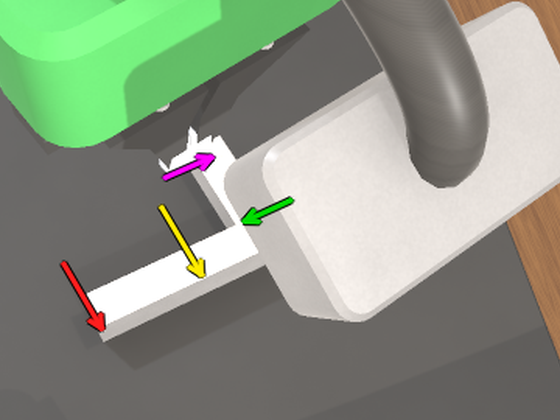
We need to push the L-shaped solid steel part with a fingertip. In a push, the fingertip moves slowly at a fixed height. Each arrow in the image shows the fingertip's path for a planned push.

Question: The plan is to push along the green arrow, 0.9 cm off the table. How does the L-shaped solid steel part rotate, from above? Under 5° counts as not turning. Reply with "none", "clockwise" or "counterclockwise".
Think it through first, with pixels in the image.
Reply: The push goes from (290, 200) to (244, 221).
In the image, it goes mostly left.
The center of mass is at (201, 244).
The push's line passes through the center of mass.
Pushing left, through the center of mass, slides it with almost no turn.
Answer: none
